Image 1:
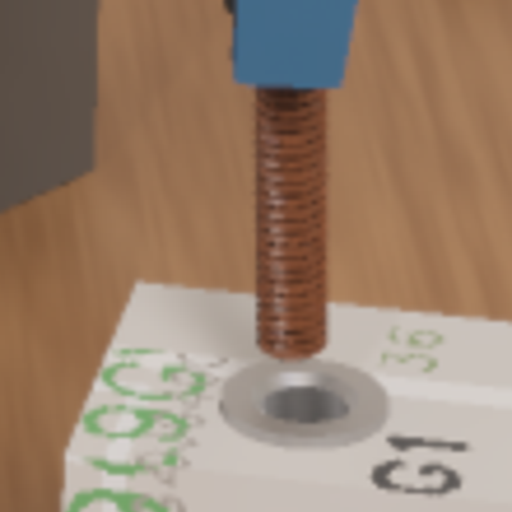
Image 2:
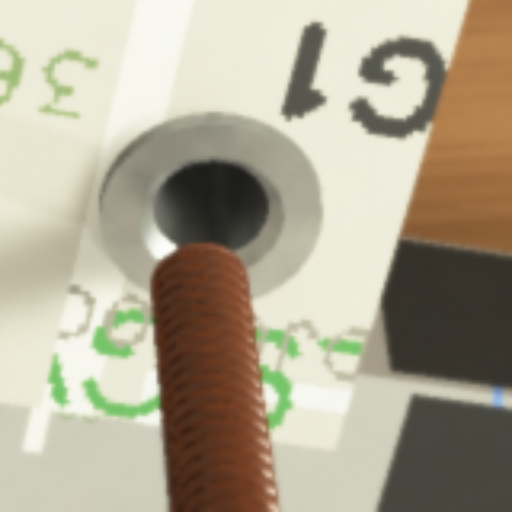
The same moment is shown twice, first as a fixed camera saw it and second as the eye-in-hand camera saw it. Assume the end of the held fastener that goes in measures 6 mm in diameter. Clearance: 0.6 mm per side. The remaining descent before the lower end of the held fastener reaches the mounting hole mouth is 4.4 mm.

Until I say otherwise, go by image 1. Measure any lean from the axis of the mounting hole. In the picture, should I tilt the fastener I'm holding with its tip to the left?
Yes
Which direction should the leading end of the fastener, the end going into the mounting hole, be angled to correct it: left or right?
left
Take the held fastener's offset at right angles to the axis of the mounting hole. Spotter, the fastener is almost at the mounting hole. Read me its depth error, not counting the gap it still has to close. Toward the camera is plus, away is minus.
-0.8 mm
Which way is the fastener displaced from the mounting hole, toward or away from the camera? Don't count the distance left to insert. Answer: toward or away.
away
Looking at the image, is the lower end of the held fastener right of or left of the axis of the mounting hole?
left
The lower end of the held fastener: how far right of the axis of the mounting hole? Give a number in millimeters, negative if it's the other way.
-1.2
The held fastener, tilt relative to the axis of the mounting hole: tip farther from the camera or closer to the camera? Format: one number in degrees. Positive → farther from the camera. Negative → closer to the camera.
3
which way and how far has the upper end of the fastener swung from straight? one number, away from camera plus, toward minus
-3°
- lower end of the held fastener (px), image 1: (292,344)
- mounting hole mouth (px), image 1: (304,397)
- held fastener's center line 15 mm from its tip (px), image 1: (291,181)
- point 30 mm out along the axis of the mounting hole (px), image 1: (319,60)
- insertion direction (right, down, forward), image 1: [-0.07, 0.88, 0.46]
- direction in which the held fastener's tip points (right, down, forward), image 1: [-0.03, 0.86, 0.51]
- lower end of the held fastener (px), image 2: (198,278)
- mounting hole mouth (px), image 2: (211,217)
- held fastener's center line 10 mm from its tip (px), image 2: (211,399)
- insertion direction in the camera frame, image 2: [-0.04, -0.40, 0.92]
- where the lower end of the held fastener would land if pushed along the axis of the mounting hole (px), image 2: (196,233)
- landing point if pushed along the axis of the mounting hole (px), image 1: (290,391)
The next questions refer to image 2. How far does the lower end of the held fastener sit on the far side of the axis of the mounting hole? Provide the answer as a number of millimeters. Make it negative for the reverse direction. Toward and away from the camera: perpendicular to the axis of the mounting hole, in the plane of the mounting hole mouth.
1.1
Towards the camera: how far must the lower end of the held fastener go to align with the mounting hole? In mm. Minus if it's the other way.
1.1
